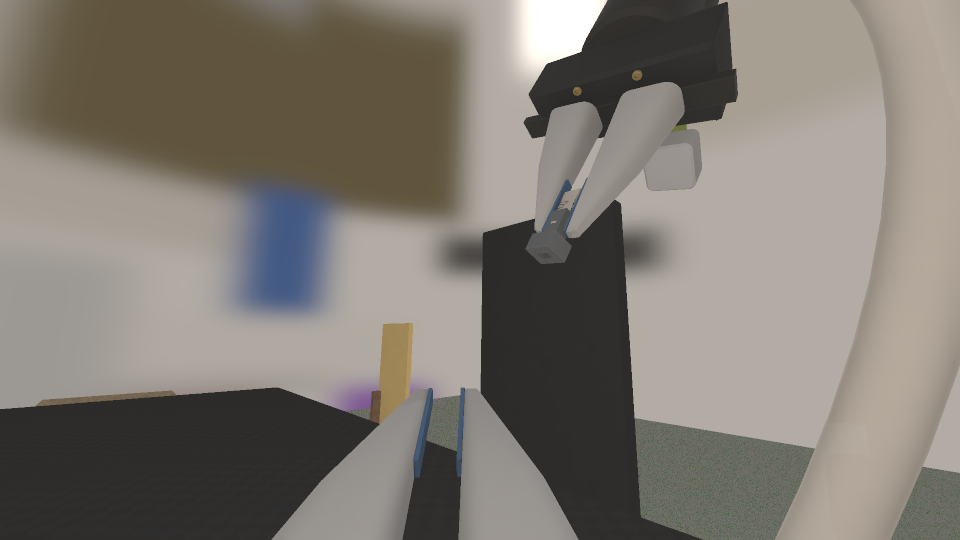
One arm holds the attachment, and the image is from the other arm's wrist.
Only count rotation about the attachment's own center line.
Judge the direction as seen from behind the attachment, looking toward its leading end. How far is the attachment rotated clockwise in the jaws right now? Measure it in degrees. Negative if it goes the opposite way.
14
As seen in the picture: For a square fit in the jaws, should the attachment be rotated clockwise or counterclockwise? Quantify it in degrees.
Clockwise, 14°
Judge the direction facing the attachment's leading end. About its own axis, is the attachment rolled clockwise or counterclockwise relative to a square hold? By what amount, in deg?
Counterclockwise, 14°
